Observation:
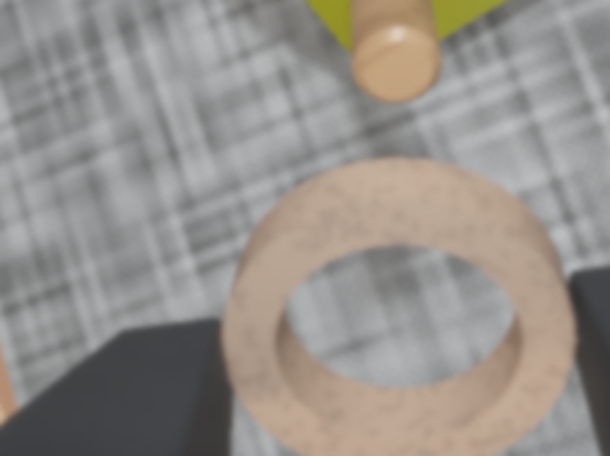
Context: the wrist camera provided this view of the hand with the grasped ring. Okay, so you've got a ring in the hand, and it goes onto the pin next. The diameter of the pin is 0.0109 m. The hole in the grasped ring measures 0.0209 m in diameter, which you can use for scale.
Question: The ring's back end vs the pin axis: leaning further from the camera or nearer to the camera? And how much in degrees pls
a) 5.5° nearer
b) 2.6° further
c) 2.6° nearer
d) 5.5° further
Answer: a

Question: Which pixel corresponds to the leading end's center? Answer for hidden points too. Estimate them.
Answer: (400, 298)

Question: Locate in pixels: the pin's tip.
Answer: (398, 71)

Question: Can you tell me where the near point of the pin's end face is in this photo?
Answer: (395, 41)

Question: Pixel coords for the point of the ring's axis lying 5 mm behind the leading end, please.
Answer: (399, 337)

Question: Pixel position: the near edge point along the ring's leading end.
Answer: (388, 156)

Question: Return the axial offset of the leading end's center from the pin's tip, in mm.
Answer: 37 mm

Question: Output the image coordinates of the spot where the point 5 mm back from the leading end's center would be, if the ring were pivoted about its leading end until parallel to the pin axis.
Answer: (404, 340)

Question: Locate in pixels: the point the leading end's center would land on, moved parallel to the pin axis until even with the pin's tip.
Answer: (383, 72)
